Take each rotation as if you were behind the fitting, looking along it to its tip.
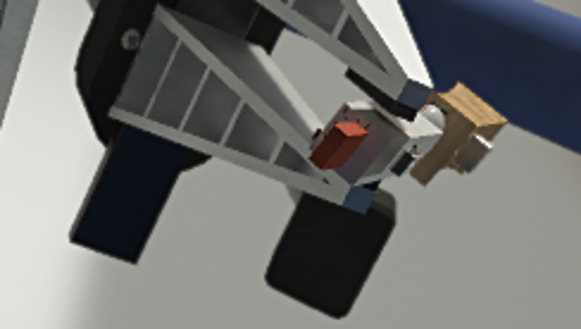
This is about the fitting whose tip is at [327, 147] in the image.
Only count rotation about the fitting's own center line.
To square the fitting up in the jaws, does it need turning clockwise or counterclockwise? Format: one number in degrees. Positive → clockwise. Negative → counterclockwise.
+11
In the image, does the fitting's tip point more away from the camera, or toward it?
Toward
